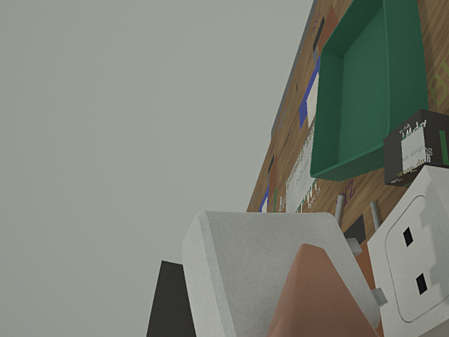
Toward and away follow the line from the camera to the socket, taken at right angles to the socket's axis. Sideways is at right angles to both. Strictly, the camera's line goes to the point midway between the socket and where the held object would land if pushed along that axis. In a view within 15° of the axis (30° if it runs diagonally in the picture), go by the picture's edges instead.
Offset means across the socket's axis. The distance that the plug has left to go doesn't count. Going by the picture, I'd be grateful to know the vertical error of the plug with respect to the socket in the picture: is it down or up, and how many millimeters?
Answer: Down, 4.7 mm

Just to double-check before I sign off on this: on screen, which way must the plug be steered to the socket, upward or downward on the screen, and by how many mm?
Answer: Upward, 4.7 mm

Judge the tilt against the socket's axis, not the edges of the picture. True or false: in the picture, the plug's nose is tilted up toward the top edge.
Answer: True

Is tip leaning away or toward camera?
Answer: away
